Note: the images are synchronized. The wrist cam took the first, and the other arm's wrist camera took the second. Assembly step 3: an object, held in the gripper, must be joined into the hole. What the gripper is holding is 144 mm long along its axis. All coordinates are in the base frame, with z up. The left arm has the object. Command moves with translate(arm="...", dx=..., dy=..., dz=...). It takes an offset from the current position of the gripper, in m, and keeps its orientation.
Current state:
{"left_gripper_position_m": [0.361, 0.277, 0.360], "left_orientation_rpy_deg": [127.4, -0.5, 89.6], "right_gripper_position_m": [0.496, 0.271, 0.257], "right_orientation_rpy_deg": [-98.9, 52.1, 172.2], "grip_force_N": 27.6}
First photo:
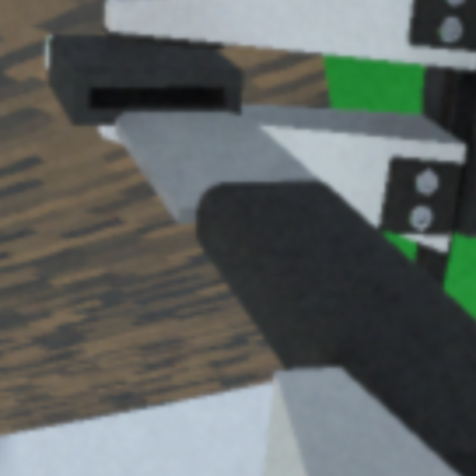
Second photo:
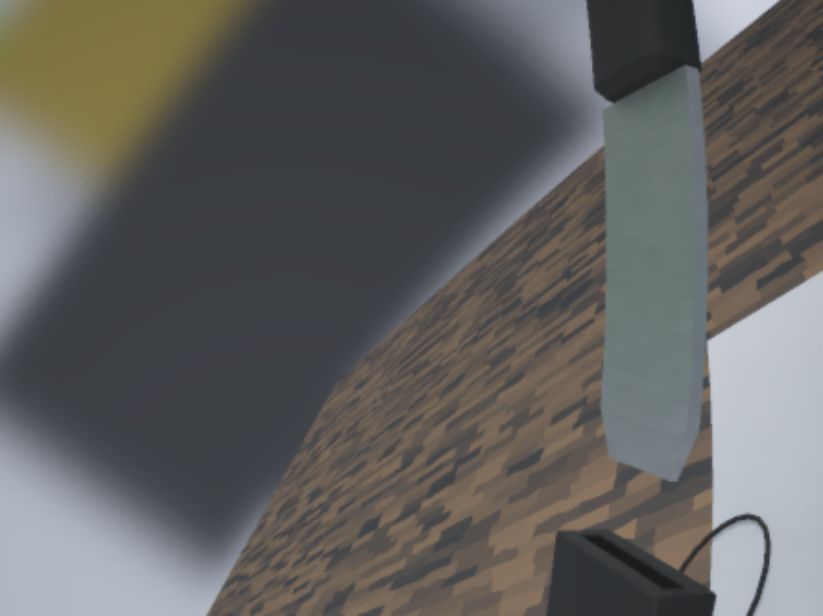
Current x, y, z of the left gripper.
[0.361, 0.277, 0.360]
